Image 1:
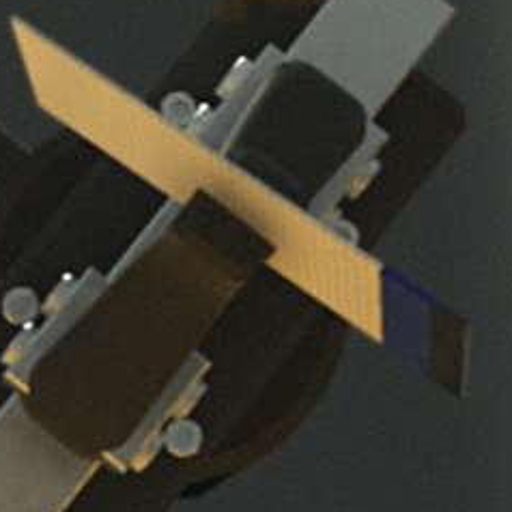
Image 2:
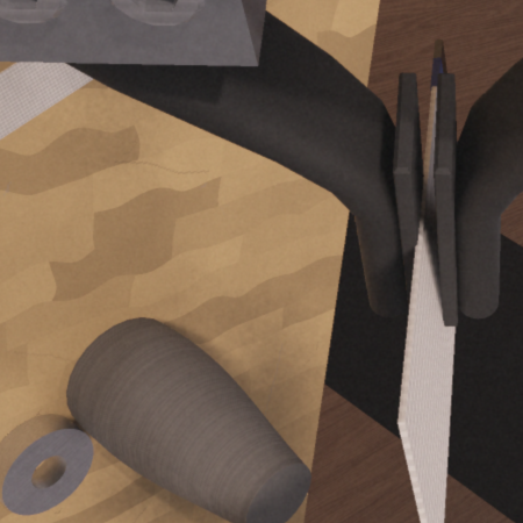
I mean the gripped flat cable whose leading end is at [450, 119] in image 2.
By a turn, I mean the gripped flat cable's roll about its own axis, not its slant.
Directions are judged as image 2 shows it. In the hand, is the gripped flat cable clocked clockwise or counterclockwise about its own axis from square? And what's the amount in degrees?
counterclockwise, 6°
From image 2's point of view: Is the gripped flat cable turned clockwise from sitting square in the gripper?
no
